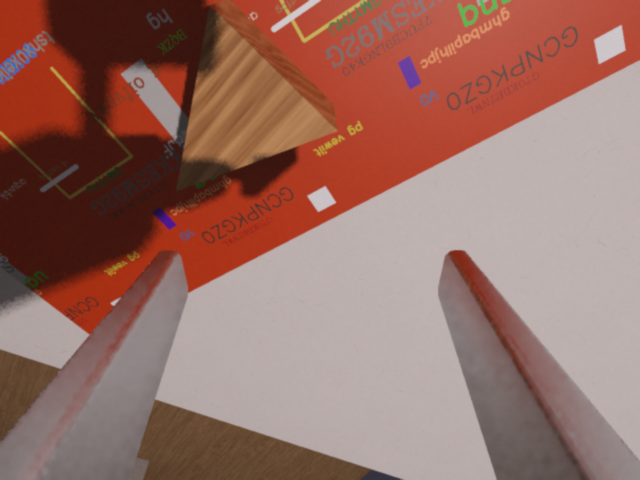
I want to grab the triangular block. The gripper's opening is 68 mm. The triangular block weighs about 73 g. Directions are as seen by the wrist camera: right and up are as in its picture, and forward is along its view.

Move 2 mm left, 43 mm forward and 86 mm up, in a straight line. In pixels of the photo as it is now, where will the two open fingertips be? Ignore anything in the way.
(219, 31) and (402, 32)

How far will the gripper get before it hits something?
All the way

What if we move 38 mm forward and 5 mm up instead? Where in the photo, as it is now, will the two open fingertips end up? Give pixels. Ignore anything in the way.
(220, 250) and (409, 249)
